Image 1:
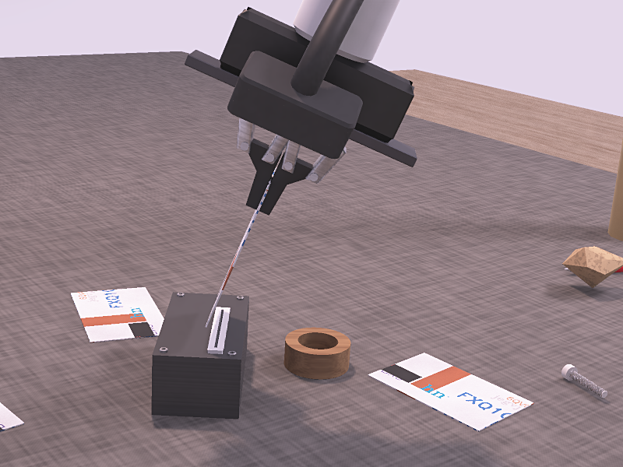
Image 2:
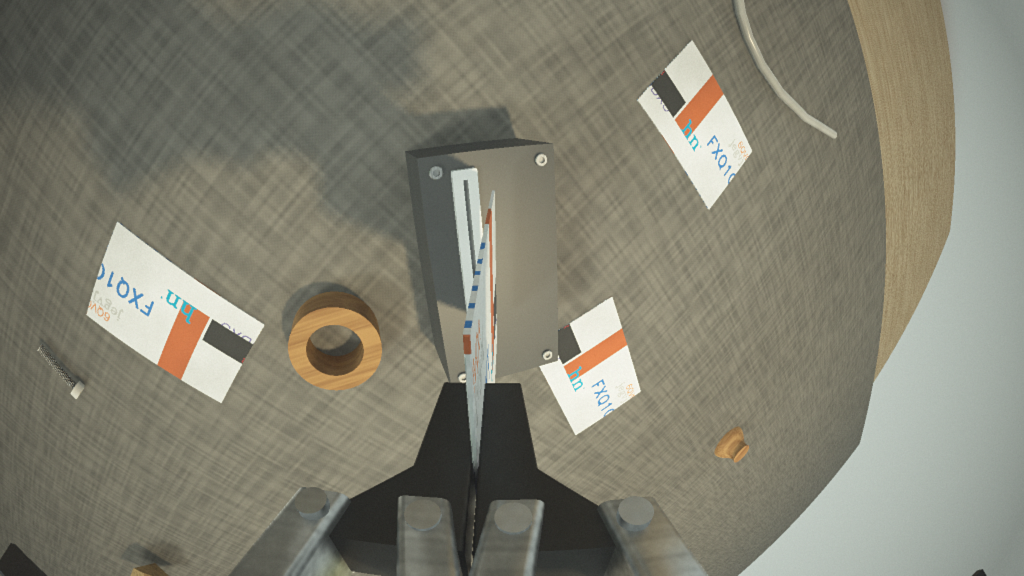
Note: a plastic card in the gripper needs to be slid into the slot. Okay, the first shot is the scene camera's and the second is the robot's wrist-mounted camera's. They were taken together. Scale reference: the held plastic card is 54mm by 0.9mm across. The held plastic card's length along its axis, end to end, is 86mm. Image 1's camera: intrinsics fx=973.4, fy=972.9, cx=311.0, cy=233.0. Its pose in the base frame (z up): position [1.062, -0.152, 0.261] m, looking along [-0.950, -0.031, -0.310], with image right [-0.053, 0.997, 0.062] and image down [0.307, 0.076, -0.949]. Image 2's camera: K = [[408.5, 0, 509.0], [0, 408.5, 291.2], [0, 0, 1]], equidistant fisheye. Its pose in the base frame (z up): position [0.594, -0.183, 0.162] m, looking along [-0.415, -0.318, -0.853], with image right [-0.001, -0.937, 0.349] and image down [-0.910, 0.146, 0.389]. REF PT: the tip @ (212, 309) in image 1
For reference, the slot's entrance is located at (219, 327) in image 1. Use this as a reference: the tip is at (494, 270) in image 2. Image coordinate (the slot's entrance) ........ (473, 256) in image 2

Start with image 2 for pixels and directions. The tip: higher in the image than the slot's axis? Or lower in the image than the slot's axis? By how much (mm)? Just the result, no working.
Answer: lower, 2 mm
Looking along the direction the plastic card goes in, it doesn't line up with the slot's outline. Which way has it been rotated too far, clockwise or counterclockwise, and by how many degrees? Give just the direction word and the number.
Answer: clockwise 4
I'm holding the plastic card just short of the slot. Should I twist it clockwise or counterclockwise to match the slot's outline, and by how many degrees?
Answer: Counterclockwise, 4 degrees.
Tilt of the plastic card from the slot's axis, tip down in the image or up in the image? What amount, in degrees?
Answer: up, 1°
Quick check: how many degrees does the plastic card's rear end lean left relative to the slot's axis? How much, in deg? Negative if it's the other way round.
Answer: 20
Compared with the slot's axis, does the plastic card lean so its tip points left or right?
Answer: right
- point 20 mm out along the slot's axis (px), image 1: (220, 295)
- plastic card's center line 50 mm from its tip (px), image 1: (246, 234)
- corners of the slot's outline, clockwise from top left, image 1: (221, 309), (224, 310), (217, 347), (214, 347)
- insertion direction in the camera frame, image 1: [-0.06, 0.95, 0.31]
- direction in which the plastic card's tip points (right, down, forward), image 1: [-0.41, 0.87, 0.29]
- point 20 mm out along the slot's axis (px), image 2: (490, 276)
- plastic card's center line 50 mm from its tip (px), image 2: (487, 354)
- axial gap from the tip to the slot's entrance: 10 mm
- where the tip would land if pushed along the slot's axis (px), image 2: (485, 260)
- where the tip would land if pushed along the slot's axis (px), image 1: (212, 325)
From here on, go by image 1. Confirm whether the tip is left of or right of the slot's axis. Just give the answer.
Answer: left
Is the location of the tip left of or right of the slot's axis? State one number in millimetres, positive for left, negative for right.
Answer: 4
